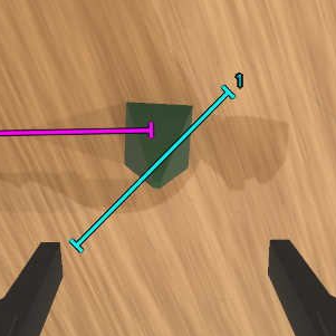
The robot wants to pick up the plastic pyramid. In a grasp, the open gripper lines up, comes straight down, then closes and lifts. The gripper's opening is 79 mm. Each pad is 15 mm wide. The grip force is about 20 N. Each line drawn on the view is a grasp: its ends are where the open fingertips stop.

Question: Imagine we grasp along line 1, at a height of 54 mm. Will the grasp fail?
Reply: No.
